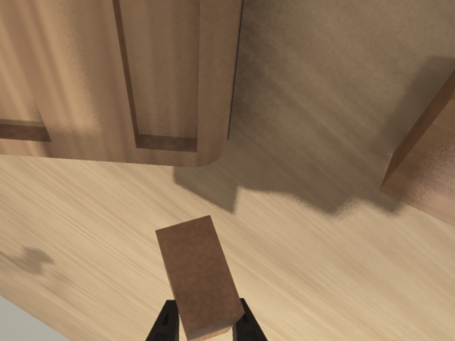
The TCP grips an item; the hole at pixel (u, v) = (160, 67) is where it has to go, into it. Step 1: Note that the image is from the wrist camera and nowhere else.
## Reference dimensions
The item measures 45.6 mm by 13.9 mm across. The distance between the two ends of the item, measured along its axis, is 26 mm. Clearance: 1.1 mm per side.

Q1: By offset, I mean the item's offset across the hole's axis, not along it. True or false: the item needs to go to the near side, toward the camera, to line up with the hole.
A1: True

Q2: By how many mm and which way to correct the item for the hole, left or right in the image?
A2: 11 mm left

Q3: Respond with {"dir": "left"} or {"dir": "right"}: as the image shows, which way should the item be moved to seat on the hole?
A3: {"dir": "left"}

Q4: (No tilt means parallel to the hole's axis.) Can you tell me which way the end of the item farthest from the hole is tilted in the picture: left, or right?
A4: Right

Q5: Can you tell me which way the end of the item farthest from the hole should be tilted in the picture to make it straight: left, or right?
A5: Left

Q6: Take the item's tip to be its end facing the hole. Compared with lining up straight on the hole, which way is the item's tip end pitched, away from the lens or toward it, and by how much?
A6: Toward the lens, 12°

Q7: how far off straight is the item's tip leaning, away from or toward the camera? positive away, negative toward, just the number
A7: -12°

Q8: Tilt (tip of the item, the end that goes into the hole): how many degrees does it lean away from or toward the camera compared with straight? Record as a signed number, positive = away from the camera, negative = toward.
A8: -12°
